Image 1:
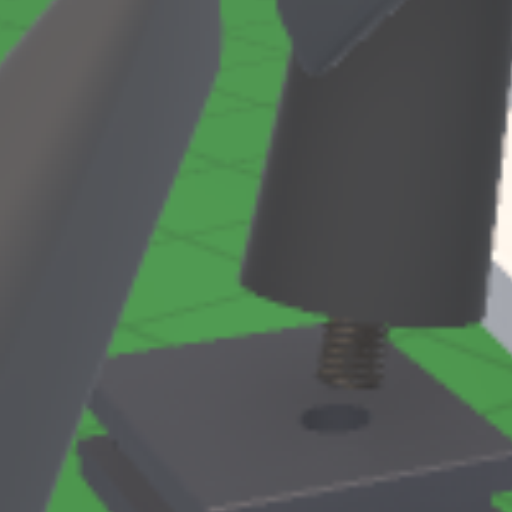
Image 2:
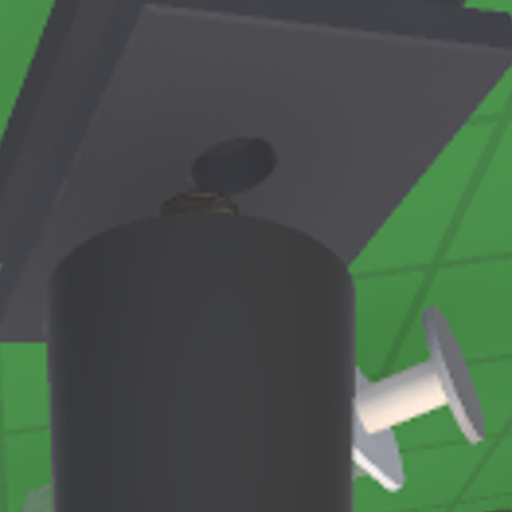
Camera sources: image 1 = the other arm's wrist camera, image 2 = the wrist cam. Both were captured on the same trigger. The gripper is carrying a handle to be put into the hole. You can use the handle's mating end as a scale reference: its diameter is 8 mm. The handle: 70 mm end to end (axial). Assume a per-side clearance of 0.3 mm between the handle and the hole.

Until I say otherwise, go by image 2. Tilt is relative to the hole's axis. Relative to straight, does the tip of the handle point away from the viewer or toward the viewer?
away

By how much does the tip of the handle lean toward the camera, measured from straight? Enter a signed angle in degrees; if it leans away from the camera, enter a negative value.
-4°

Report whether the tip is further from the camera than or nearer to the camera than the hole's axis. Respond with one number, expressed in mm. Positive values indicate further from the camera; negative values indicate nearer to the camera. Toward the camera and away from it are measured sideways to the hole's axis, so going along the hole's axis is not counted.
1.4

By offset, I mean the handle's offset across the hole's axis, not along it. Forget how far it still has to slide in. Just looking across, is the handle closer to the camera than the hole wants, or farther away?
farther away

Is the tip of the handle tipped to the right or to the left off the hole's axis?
right

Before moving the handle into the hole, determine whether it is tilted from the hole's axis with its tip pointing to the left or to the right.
right
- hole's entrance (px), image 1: [335, 418]
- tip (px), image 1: [347, 381]
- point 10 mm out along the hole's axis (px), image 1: [335, 336]
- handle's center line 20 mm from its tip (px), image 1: [376, 214]
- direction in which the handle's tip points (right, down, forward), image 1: [-0.17, 0.98, 0.07]
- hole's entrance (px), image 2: [233, 167]
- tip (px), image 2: [199, 214]
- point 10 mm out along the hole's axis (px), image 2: [257, 257]
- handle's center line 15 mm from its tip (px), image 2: [200, 352]
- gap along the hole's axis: 2.9 mm
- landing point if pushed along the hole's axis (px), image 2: [192, 188]
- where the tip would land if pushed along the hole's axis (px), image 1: [348, 404]
